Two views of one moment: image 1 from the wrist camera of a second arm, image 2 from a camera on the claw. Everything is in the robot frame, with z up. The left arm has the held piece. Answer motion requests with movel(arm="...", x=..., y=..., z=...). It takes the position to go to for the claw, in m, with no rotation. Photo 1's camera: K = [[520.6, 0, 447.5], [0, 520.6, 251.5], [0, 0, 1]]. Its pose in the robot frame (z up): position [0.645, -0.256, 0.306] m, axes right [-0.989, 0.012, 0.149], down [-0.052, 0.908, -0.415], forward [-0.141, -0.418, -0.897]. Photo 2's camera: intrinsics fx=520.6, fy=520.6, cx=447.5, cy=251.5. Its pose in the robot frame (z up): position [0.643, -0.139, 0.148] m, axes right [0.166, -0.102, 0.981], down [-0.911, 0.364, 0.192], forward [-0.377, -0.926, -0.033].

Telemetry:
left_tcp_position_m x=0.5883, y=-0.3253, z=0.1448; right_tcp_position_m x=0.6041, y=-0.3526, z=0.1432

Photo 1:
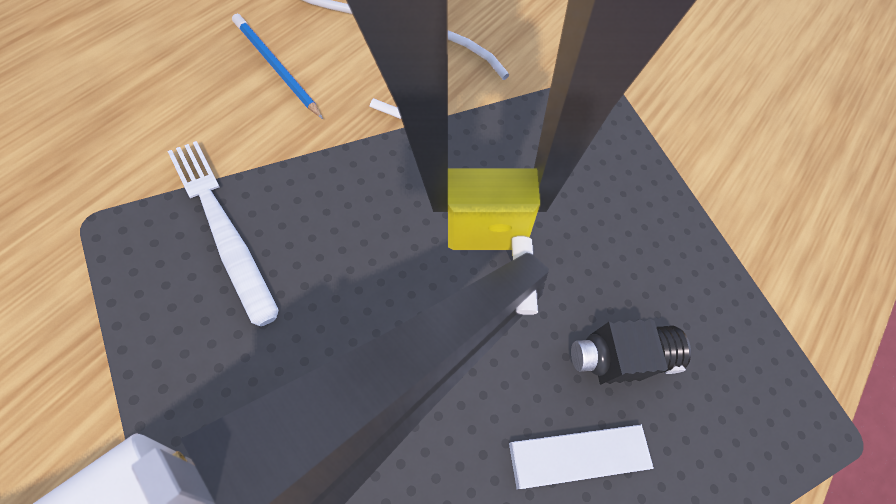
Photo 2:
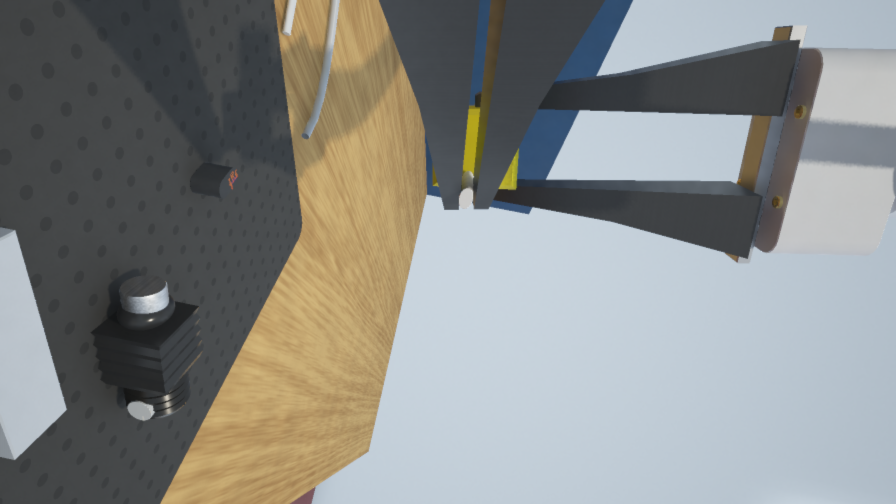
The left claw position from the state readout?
x=0.5883, y=-0.3253, z=0.1448
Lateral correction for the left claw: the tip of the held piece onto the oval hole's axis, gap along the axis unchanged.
movel(arm="left", x=0.5974, y=-0.3254, z=0.1495)
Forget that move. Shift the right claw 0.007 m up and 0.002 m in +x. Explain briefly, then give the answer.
Now at x=0.6041, y=-0.3526, z=0.1432
Move by x=0.0020, y=0.0000, z=0.0070
x: 0.6041 + 0.0020 = 0.6061
y: -0.3526 + 0.0000 = -0.3526
z: 0.1432 + 0.0070 = 0.1502
Answer: movel(arm="right", x=0.6061, y=-0.3526, z=0.1502)
